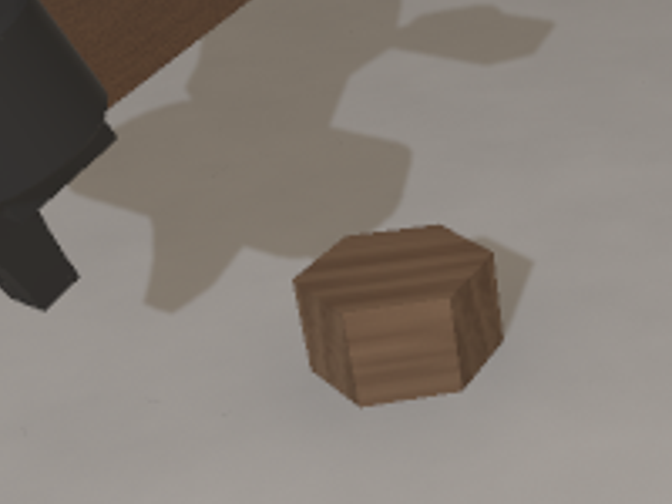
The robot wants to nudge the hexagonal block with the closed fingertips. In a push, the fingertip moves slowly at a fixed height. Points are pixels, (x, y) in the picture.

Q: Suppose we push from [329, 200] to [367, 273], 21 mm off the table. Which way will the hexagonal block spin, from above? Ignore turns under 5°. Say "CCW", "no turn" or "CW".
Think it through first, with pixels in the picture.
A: In the picture, it goes mostly down.
The center of mass is at [401, 311]. Projected to the push's height, it's at [398, 287].
The push's line passes left of the center of mass.
Pushing down, left of the center of mass, turns it counterclockwise.
Answer: CCW
